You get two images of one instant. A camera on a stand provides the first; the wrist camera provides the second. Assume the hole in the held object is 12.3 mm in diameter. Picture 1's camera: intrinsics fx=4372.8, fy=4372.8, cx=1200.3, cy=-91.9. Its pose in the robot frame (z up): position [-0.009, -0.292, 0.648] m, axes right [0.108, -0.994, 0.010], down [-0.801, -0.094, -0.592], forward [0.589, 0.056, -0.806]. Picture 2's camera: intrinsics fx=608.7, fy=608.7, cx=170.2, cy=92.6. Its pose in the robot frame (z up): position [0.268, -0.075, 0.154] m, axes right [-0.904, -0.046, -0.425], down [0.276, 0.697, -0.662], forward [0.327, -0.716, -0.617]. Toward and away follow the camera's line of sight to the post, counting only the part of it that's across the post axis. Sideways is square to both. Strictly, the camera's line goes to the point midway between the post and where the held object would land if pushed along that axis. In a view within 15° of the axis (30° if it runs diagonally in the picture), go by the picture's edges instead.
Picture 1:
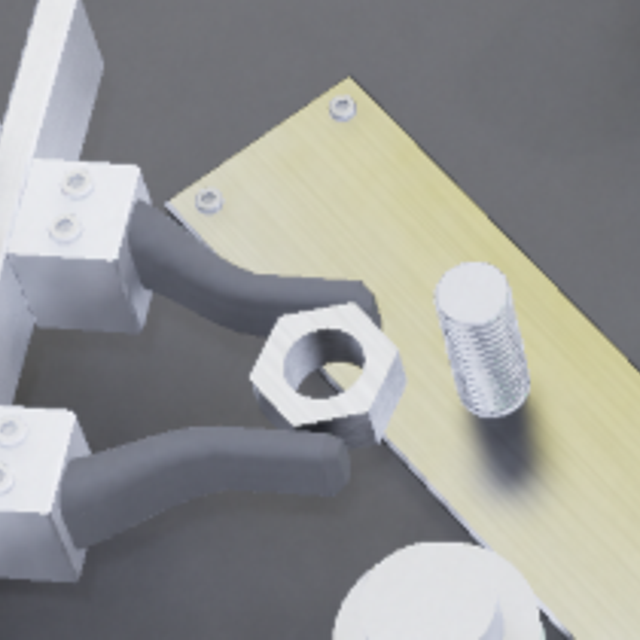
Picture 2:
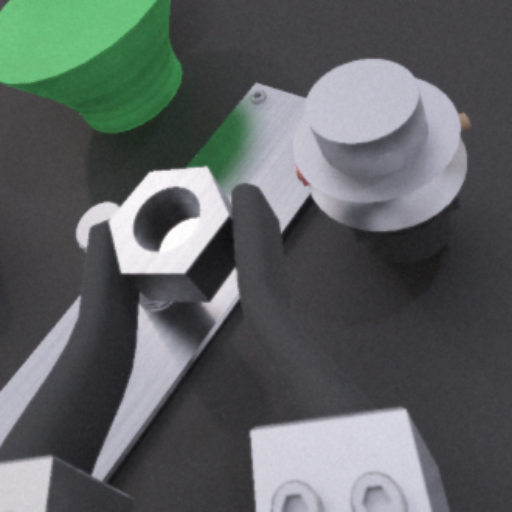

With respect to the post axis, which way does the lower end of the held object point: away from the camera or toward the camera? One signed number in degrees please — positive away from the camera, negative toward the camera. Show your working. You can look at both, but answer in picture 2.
Lower end at (191, 249)
10 mm back along its center line: (166, 218)
If it were straight, that would be at (166, 218)
The difference has a component of 0.3 px toward the camera
At about 4.57 px/mm, that's 0.3 / 4.57 = 0.1 mm
Its back end leans asin(0.1 / 10) = 1° that way, so its lower end points away from the camera
Answer: 1
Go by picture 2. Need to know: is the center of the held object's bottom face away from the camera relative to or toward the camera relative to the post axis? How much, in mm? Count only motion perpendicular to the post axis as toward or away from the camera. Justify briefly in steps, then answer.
Picture 2: lower end at (191, 249), post at (98, 224)
Picture 1: lower end at (334, 397), post at (471, 292)
Let g be the gap along the axis, d the offset away from picture 2's camera, and s the offset to the right in picture 2
s ≈ 9.9 mm
In picture 2 it looks -14.2 mm out along the axis: 0.72 g + 0.69 d - 0.04 s = -14.2
In picture 1 it looks -23.5 mm across the axis (right is positive): 0.96 d + 0.26 s = -23.5
Solving: g = 6.9 mm, d = -27.2 mm
Answer: 27.2 mm toward
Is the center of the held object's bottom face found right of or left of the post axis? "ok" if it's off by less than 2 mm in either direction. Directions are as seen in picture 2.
Right
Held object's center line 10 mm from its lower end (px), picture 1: (324, 364)
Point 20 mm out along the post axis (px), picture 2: (46, 168)
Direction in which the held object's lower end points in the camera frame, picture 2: [0.43, 0.66, 0.62]
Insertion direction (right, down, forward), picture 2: [0.42, 0.66, 0.62]
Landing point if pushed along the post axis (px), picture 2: (206, 267)
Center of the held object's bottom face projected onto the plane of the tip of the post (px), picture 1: (341, 419)
